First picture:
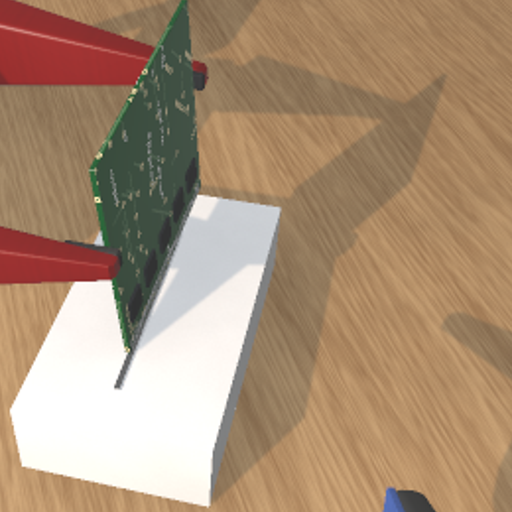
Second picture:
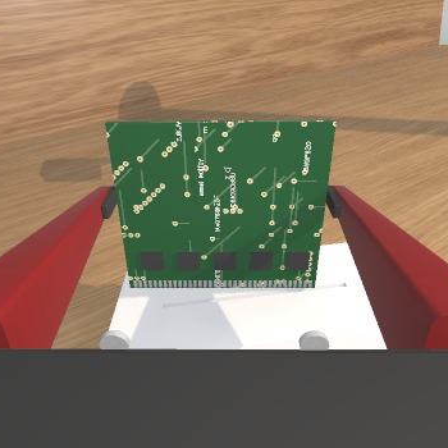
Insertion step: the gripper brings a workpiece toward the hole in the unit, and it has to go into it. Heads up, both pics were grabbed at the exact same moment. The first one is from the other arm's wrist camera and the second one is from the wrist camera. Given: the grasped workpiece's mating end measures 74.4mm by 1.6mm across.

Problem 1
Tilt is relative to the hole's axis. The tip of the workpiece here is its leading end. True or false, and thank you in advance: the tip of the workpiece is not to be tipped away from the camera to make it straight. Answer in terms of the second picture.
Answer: True
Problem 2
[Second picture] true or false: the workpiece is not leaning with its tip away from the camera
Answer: false
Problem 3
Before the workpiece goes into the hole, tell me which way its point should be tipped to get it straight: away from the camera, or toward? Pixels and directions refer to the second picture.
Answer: Toward
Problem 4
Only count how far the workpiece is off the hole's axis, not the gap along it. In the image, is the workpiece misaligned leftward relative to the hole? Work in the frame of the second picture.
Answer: Yes
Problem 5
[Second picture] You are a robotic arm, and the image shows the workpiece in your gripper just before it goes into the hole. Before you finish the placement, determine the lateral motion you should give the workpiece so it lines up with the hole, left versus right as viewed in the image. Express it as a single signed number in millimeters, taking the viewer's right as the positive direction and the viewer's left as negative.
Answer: +12.3 mm
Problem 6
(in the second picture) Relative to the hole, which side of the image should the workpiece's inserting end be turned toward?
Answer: Right
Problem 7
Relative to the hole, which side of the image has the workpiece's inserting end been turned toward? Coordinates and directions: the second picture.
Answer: Left
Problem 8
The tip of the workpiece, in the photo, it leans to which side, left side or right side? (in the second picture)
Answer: left
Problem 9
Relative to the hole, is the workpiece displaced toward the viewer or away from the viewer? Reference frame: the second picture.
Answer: Away from the viewer
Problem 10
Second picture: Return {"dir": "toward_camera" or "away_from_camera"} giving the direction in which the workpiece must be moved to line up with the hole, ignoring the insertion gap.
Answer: {"dir": "toward_camera"}
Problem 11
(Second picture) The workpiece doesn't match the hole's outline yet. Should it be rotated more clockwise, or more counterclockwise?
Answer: It should be rotated more counterclockwise.
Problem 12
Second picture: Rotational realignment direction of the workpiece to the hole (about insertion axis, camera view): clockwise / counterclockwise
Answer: counterclockwise
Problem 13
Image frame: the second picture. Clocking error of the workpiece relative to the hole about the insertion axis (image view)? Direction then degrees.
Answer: CW 3 deg
